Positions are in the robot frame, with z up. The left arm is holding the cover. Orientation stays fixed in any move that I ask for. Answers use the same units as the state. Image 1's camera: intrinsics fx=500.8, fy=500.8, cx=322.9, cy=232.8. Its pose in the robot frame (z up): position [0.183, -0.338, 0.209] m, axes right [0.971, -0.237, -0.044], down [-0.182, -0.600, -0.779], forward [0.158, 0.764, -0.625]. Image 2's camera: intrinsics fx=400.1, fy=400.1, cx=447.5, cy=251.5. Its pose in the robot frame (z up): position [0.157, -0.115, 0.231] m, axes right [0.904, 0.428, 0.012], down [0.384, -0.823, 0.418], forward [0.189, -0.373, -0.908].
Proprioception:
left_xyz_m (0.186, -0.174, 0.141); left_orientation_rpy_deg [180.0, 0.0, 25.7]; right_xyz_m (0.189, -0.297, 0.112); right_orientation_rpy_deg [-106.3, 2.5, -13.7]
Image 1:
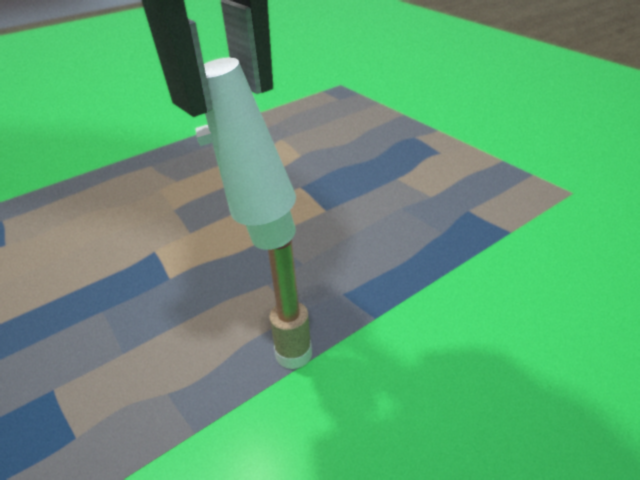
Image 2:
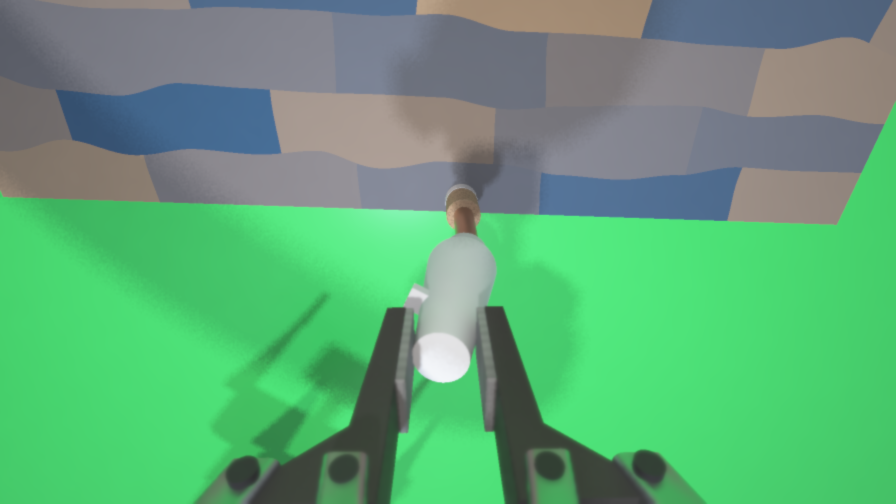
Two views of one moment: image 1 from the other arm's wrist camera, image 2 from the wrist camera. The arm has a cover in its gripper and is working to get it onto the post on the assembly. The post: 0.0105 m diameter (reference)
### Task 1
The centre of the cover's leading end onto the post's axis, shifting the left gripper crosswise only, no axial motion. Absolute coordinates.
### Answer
(0.188, -0.174, 0.141)
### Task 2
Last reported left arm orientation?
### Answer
[180.0, 0.0, 25.7]
